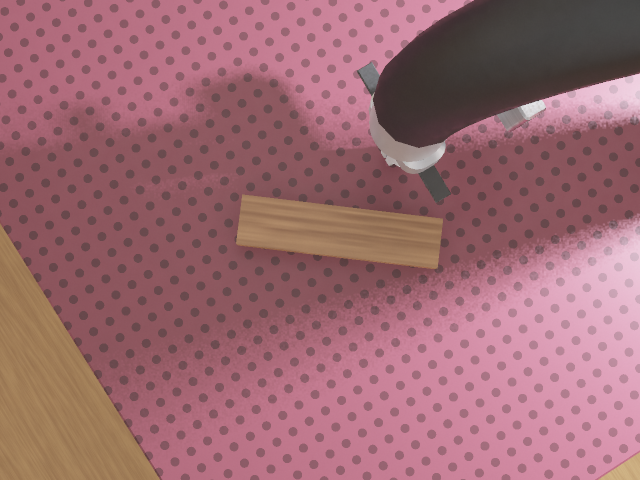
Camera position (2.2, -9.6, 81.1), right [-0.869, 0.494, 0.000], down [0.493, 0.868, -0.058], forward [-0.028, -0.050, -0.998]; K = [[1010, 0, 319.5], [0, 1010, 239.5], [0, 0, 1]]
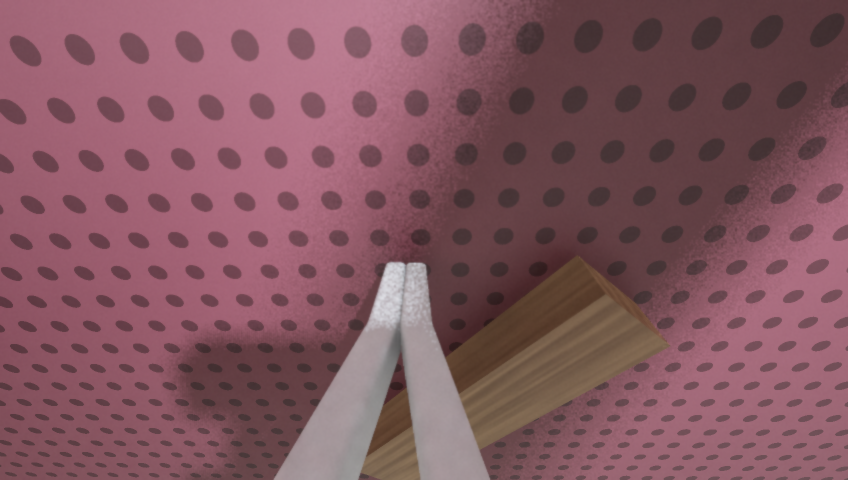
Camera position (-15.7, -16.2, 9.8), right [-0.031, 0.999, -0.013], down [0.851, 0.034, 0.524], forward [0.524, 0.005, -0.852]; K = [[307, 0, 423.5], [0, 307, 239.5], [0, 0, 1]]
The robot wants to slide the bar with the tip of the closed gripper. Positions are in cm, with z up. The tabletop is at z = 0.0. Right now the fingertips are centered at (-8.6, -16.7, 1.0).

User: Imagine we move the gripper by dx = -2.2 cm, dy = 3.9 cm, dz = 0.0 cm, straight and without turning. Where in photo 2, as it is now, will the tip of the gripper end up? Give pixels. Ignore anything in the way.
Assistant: (523, 231)

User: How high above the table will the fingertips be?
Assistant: 1.0 cm

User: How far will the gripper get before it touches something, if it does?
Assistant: All the way
